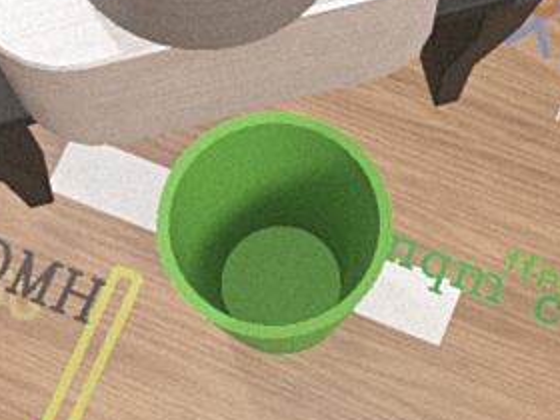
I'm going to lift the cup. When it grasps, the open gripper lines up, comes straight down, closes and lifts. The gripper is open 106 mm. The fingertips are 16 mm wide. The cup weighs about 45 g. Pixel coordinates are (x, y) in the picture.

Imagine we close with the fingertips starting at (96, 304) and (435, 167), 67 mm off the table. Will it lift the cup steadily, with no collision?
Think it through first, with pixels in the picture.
Way in: clear.
The fingers overlap it by 6 mm from their tips.
Width at the pads: 66 mm
Once gripped, the pads press on it head-on.
Weight: about 45 g
Center of mass: (278, 259), 2 mm horizontally from the middle of where it's gripped
The pads can hold that.
Answer: Yes
